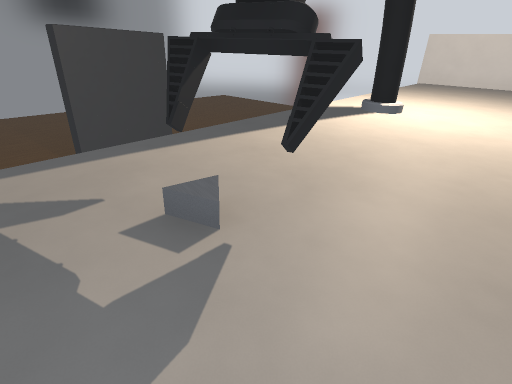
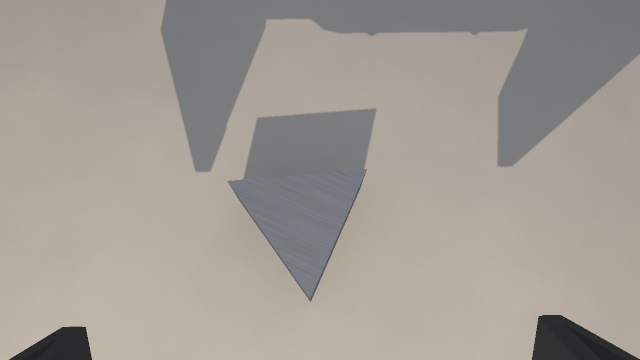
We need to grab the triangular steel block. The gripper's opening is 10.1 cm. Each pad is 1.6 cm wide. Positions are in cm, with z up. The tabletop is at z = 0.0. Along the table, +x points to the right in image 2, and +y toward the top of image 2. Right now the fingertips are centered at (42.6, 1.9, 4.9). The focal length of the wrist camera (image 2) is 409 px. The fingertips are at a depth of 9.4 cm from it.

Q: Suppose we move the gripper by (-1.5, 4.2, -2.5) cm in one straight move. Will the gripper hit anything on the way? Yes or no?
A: No
